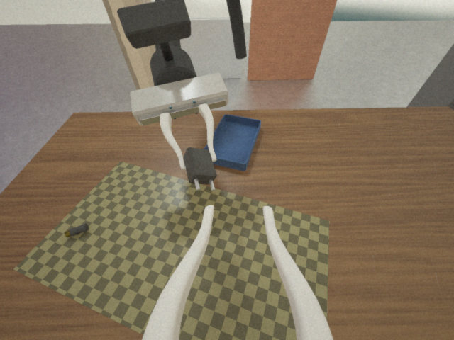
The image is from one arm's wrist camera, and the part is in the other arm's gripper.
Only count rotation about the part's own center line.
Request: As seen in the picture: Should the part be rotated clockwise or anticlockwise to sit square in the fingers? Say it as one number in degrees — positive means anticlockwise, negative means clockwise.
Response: 32
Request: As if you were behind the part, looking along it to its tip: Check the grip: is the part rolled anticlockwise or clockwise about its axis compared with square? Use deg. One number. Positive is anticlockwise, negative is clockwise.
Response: 32
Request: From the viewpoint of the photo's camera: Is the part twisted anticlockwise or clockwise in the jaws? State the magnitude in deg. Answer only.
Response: 32° clockwise
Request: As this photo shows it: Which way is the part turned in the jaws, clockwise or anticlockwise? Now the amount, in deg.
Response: 32° clockwise
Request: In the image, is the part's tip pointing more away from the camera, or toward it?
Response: toward
